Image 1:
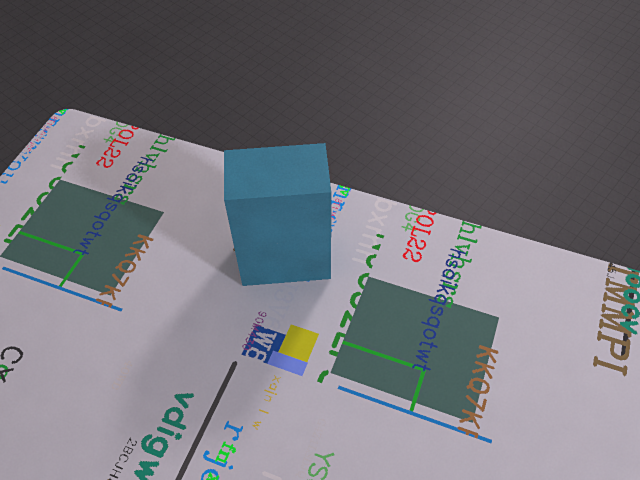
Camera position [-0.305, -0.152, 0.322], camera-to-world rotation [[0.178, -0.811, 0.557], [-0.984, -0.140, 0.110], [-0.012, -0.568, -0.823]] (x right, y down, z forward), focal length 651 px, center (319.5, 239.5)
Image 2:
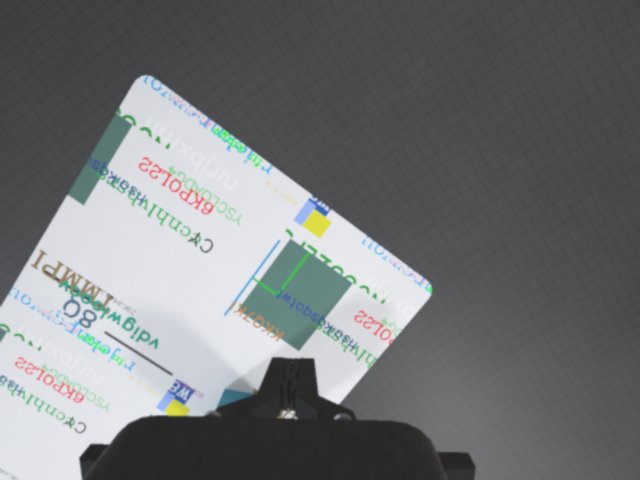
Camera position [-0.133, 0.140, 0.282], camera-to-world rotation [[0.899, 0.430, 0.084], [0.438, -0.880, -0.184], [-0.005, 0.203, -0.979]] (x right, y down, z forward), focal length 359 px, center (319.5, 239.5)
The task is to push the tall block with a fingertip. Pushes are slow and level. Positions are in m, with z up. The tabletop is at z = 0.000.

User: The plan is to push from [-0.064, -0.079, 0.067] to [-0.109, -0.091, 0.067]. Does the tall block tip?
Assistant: Yes.
